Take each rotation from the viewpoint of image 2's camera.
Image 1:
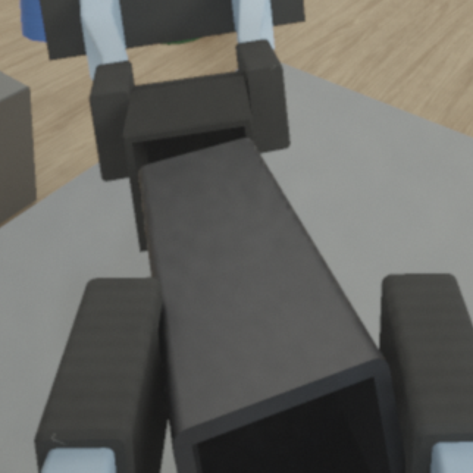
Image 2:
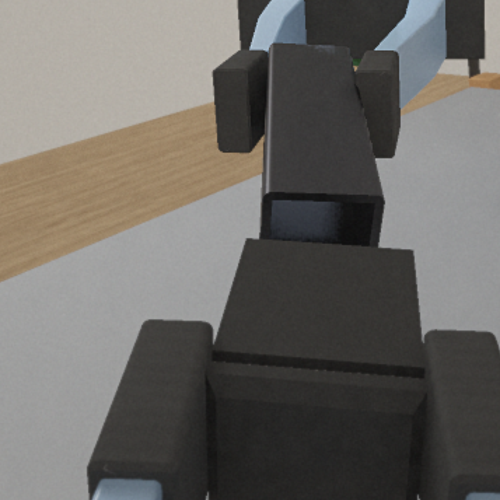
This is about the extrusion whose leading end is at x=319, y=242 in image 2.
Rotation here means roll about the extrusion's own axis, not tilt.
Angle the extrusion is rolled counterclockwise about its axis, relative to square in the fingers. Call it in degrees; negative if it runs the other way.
-10
